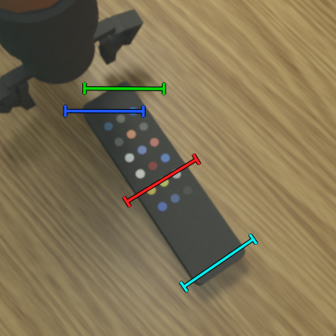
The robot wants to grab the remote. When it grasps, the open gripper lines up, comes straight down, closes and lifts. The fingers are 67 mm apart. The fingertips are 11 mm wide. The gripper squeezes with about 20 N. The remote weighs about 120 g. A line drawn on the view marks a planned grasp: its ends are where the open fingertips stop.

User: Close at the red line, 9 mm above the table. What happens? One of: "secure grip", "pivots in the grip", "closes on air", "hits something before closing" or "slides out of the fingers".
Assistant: secure grip
